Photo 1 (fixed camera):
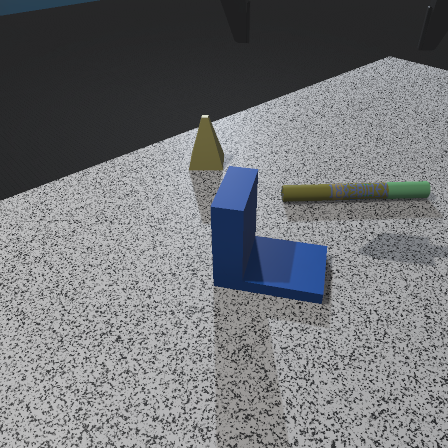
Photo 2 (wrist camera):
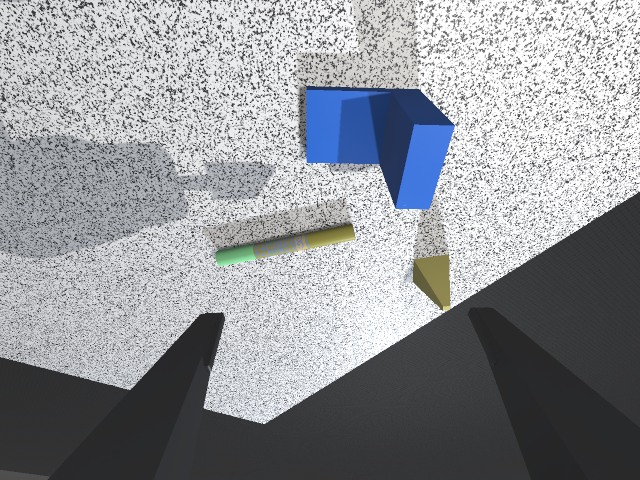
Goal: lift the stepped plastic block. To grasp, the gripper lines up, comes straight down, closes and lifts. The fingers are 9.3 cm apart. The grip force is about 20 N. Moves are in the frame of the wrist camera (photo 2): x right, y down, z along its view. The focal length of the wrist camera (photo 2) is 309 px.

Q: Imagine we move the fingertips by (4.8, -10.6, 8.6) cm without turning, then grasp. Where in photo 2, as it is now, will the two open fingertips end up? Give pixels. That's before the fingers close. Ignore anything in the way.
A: (337, 123) and (477, 120)

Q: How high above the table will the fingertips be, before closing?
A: 3.5 cm

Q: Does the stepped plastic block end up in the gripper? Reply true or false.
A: true

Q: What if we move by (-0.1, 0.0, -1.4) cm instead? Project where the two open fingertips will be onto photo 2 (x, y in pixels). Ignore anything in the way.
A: (208, 325) and (484, 319)

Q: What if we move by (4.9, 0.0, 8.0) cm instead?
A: (340, 284) and (485, 281)

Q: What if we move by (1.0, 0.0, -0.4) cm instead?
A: (248, 317) and (500, 312)

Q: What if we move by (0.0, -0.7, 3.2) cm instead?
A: (244, 285) and (437, 281)
